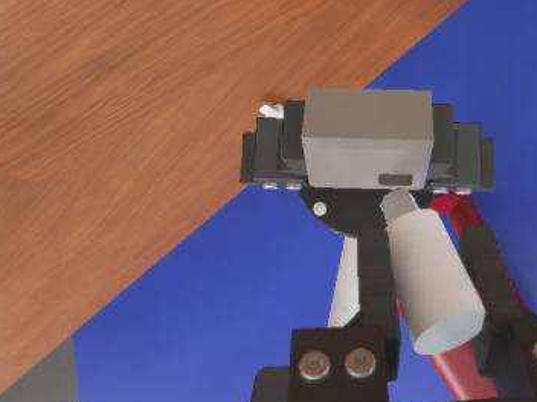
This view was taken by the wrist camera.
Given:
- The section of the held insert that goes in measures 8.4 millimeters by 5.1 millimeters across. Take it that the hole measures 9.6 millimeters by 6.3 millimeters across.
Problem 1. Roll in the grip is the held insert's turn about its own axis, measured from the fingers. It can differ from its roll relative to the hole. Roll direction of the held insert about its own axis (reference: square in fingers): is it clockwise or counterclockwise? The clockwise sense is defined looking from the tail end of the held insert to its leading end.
Counterclockwise
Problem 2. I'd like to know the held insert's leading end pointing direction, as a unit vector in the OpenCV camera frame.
[-0.20, -0.58, 0.79]
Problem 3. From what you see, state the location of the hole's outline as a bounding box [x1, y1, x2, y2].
[377, 173, 413, 186]
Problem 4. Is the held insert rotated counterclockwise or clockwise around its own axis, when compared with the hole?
Counterclockwise
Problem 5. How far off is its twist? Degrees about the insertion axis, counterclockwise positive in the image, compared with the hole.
+29.6
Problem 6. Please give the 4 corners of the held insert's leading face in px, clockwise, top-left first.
(383,196), (399,186), (405,193), (389,203)
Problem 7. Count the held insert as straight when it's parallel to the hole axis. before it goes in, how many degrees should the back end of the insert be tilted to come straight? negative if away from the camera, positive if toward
-21.4°
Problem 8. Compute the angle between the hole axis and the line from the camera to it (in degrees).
59.3°
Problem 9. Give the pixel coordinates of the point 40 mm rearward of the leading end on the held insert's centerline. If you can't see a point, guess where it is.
(442,312)
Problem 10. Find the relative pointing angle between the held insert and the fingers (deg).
9.5°
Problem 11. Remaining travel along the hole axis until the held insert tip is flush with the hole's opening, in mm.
4.7 mm
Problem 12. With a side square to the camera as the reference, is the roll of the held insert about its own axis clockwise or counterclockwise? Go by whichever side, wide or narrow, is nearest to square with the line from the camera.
Counterclockwise
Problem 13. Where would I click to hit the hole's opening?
(395,180)
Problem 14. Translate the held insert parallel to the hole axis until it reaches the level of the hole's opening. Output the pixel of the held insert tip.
(394,180)
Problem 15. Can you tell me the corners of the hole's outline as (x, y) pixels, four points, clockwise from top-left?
(378,173), (413,174), (411,186), (377,185)
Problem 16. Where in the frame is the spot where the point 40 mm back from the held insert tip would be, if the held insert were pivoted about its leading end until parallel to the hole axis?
(395,346)
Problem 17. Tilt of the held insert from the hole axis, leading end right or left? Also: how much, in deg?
Left, 14.4°
